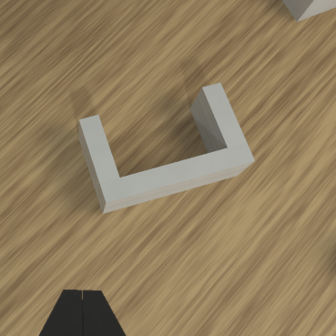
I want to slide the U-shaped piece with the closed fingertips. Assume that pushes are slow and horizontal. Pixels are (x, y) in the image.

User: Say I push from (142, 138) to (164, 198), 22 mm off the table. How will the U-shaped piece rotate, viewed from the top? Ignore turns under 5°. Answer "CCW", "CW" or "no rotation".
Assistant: CCW
